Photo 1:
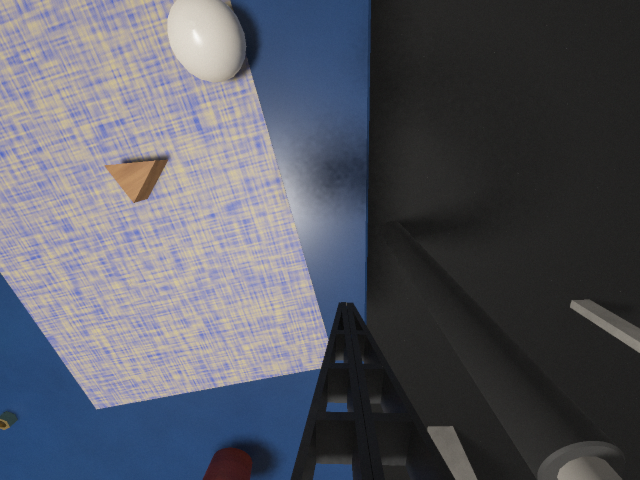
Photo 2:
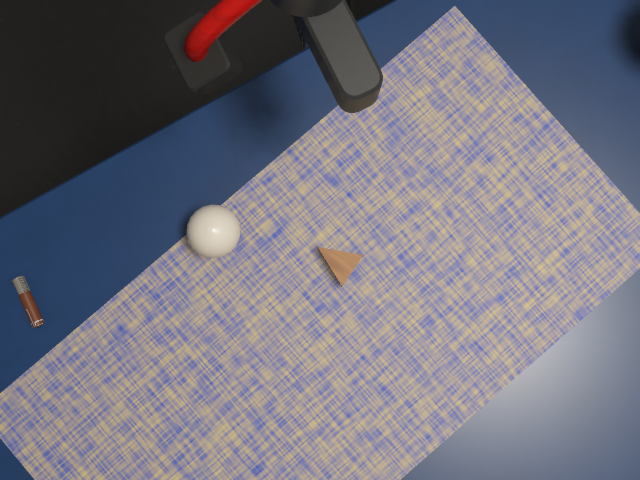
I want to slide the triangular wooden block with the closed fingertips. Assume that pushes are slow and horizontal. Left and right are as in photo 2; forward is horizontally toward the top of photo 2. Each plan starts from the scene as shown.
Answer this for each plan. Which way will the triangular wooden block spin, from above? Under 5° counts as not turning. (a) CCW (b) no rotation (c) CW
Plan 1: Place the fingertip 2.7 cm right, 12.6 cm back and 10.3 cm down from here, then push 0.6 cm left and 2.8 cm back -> a
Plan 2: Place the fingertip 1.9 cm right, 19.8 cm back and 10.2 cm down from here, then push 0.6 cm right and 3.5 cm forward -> a
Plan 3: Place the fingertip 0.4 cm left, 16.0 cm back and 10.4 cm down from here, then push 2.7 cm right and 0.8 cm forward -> c
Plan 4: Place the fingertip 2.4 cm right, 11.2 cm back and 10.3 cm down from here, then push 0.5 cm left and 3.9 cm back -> a
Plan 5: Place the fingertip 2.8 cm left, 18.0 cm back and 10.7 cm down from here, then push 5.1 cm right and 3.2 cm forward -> c
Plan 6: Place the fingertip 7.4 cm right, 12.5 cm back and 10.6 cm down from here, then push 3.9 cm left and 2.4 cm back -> c
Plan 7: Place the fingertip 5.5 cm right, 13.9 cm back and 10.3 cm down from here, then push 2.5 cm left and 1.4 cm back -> c
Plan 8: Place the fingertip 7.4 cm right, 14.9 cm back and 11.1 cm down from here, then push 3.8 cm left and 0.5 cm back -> a
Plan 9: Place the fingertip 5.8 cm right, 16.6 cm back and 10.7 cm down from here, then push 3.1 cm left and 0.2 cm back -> c
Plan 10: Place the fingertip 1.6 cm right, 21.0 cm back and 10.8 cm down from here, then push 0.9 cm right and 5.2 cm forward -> a
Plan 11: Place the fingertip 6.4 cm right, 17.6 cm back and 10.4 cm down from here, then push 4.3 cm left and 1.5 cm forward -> c
